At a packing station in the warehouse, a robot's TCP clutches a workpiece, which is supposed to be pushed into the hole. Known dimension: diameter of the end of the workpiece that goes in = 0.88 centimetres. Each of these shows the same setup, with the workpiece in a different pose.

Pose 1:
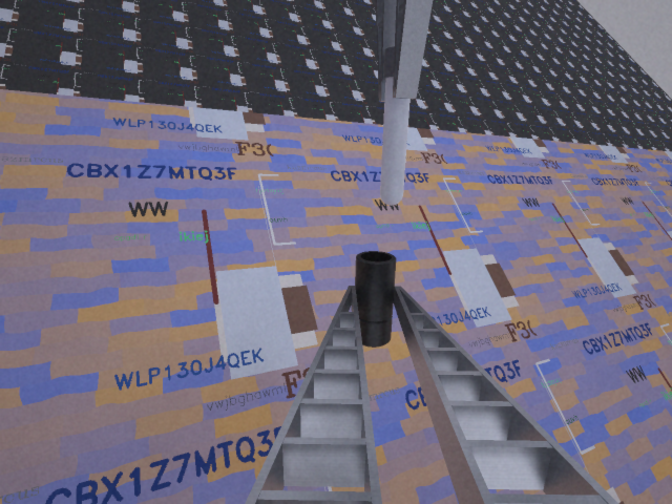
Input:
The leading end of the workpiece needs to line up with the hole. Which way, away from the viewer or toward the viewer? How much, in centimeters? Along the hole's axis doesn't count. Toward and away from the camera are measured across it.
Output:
0.21 cm toward
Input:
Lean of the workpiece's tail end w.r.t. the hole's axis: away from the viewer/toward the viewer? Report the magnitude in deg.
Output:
0 deg
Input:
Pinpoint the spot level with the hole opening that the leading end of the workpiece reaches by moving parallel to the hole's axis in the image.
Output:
(387, 255)
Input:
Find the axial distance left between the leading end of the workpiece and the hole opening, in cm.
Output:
2.05

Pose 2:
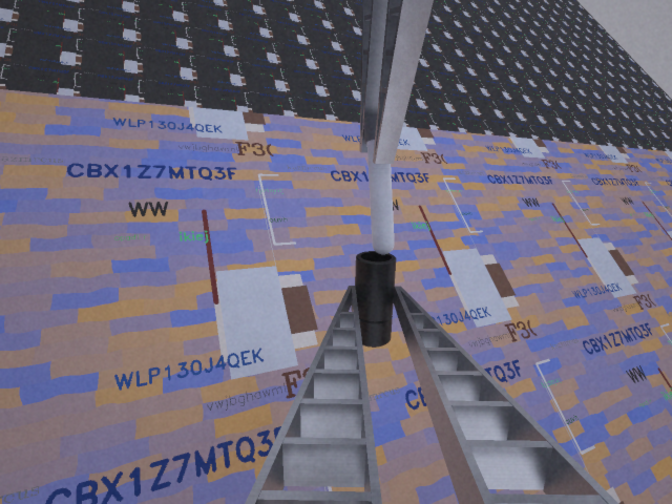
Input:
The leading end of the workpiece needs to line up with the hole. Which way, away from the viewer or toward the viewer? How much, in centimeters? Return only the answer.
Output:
0.09 cm toward
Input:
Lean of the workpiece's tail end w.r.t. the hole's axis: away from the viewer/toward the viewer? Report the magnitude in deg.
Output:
14 deg away
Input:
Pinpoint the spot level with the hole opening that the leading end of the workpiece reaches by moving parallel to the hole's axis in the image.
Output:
(383, 256)
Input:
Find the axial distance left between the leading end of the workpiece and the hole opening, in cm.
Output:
0.09

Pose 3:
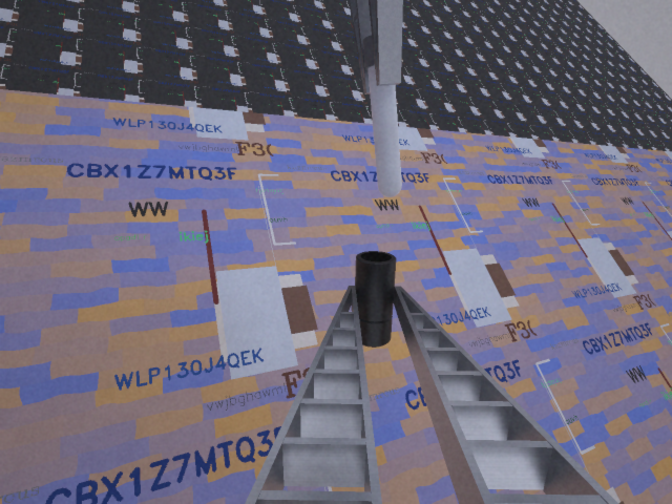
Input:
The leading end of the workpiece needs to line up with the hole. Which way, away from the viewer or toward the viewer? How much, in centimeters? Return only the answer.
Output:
0.20 cm away
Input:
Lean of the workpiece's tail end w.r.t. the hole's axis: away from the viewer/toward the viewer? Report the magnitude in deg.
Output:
3 deg away
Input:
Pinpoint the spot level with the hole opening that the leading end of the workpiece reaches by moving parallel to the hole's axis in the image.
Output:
(387, 259)
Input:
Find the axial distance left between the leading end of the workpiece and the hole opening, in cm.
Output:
2.42

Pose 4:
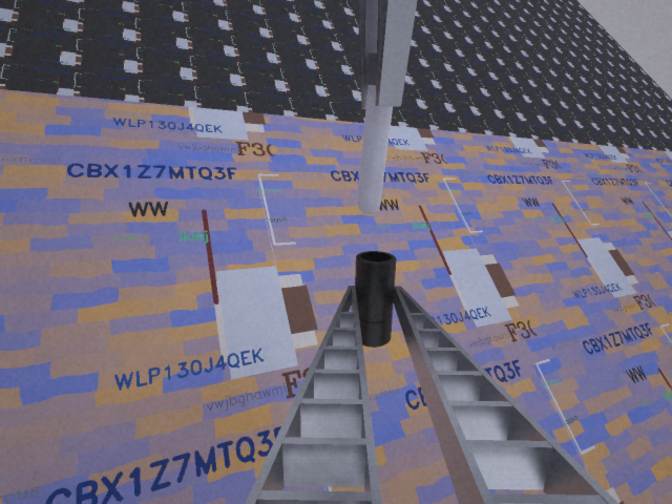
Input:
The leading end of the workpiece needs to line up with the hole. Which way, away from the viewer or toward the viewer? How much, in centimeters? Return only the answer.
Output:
0.18 cm away
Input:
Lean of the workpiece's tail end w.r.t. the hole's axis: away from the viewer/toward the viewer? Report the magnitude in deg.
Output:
8 deg toward
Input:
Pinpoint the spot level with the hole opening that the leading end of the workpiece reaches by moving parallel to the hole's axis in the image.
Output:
(365, 257)
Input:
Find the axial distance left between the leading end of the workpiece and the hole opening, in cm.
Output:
1.76

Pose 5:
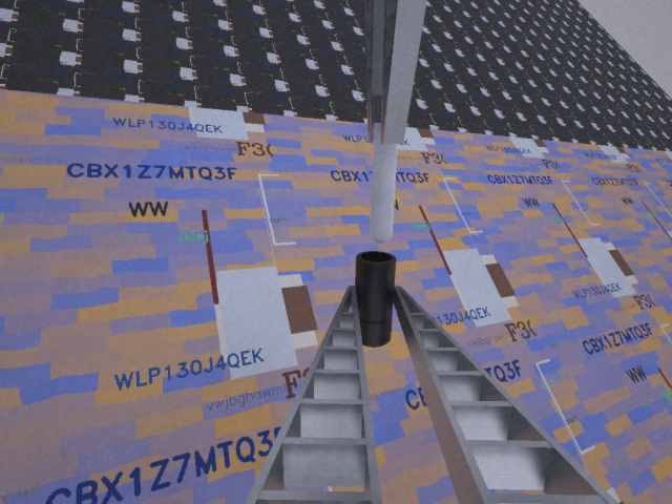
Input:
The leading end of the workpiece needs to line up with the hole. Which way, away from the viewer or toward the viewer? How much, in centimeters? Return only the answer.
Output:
0.07 cm toward
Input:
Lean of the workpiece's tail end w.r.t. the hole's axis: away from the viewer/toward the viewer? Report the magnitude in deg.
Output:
0 deg
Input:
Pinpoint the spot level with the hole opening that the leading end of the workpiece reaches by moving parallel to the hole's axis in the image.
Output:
(379, 256)
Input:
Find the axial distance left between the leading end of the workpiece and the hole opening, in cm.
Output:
0.58
